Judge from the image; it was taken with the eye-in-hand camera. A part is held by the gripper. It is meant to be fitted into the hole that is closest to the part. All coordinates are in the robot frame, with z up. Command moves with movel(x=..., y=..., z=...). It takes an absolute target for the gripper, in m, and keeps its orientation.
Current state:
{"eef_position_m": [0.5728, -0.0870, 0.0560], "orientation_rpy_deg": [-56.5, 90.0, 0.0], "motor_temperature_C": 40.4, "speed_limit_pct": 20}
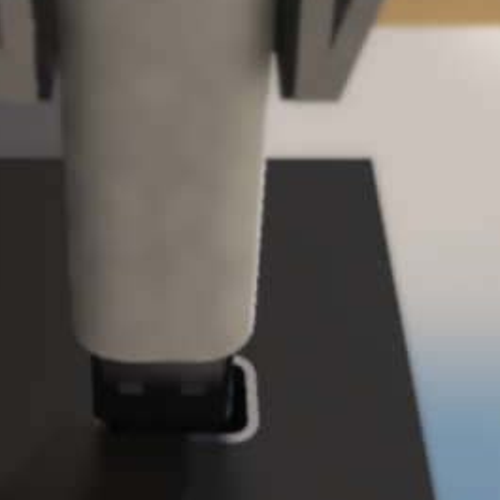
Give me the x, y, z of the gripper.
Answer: [0.5728, -0.0870, 0.0560]
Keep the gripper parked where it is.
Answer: movel(x=0.5728, y=-0.0870, z=0.0560)
